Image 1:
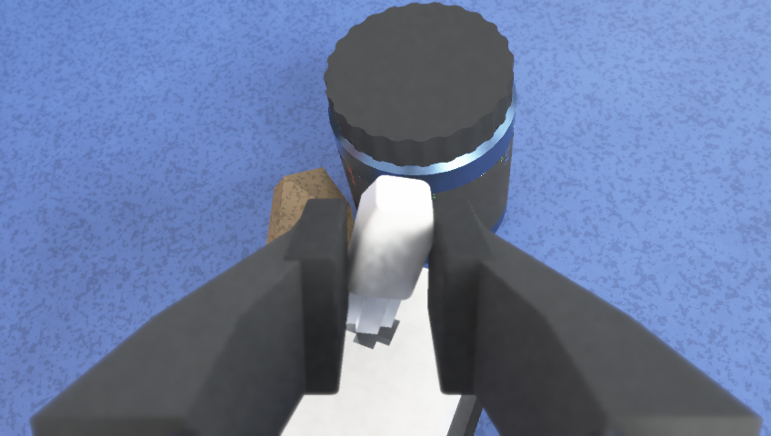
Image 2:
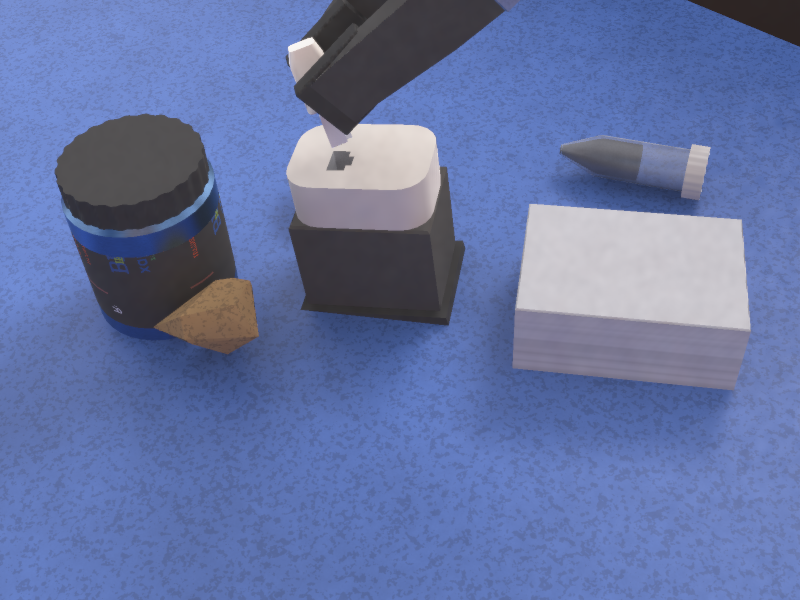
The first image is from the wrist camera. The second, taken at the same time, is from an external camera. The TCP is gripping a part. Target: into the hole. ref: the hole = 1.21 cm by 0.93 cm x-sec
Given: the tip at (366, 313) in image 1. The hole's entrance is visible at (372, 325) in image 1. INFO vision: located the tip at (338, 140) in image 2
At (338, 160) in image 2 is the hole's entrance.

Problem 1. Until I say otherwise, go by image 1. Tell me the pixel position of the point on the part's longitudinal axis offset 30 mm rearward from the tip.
(393, 227)
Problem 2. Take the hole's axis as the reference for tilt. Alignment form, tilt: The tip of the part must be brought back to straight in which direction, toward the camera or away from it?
The tip must be brought back 4° away from the camera.
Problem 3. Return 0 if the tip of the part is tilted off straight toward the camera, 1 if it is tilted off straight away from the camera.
0
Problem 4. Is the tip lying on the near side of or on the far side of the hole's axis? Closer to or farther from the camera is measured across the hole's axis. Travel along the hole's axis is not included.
near side
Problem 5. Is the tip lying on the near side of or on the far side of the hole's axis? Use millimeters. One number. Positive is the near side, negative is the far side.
1
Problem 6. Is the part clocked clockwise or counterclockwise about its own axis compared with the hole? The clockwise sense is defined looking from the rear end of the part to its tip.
counterclockwise
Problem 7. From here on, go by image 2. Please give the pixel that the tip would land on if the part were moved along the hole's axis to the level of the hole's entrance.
(342, 160)
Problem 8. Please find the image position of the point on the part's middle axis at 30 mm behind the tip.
(310, 67)
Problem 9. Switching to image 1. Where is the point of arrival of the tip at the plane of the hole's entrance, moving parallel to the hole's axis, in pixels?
(371, 330)
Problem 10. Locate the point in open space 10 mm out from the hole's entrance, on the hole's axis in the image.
(367, 306)
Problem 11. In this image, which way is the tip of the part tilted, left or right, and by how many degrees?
Left, 19 degrees
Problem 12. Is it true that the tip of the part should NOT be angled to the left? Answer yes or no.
yes
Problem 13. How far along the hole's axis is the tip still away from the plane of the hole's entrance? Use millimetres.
10 mm
